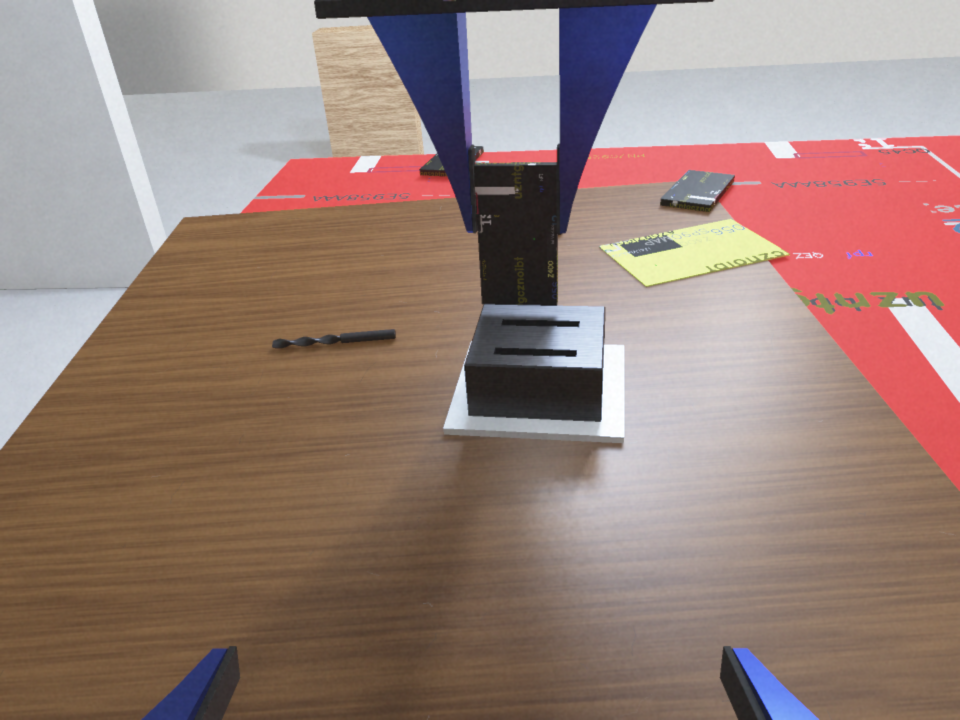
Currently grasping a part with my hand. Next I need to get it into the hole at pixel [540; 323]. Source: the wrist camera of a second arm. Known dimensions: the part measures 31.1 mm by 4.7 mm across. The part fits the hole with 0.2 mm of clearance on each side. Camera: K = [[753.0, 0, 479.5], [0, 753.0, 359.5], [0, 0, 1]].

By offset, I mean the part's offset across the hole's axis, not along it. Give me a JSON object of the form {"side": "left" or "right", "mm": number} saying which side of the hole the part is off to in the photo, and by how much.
{"side": "left", "mm": 8}
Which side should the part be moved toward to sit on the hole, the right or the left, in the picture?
right
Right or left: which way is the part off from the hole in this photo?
It's off to the left.
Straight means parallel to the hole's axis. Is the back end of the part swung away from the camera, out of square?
Yes
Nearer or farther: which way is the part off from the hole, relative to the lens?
Farther
